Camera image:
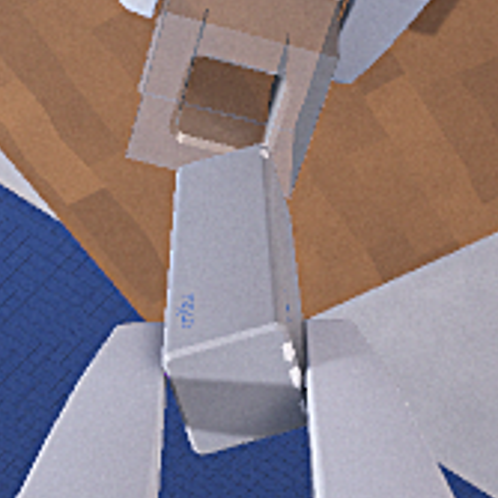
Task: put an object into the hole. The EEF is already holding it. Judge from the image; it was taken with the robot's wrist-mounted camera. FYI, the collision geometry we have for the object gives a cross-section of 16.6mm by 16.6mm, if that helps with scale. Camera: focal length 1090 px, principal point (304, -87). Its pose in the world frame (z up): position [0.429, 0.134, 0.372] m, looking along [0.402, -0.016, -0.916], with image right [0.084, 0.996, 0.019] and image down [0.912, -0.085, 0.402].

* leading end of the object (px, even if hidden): (234, 194)
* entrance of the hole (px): (229, 109)
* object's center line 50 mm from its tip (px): (239, 389)
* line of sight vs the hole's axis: 33 degrees
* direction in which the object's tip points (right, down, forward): [-0.07, -0.26, 0.96]
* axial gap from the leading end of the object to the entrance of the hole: 26 mm
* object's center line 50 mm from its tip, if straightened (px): (202, 428)
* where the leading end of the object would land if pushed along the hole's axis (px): (245, 112)

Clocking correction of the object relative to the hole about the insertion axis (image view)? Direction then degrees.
CW 31 deg

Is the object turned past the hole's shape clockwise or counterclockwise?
counterclockwise

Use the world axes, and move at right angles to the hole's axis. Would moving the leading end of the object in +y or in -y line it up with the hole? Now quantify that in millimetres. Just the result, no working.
-y, 3 mm

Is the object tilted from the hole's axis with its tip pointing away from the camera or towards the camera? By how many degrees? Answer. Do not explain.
away, 8 degrees

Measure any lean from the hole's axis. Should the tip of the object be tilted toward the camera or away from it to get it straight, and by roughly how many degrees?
Toward the camera, 8°

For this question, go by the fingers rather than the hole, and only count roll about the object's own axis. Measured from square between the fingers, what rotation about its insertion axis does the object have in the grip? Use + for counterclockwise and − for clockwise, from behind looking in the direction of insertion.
16°

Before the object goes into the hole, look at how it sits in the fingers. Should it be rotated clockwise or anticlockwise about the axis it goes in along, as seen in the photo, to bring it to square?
It should be rotated clockwise.

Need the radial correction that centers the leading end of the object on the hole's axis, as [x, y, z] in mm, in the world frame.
[-1.1, -2.9, -0.1]

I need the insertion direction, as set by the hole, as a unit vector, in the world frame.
[0.02, 0.04, -1.00]

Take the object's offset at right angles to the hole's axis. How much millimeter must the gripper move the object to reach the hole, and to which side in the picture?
3 mm to the left

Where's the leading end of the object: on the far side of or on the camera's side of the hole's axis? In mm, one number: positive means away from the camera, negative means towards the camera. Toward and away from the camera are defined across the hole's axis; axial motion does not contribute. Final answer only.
0

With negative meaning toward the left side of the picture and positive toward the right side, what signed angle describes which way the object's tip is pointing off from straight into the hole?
-4°

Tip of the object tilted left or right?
Left
